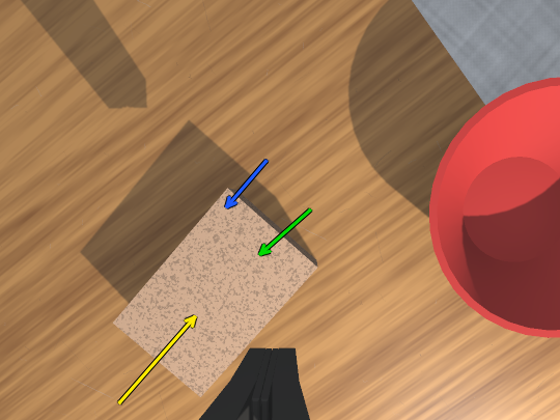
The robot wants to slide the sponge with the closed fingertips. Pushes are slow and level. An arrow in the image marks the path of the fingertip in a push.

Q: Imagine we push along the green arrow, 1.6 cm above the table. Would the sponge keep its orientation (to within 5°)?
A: Yes
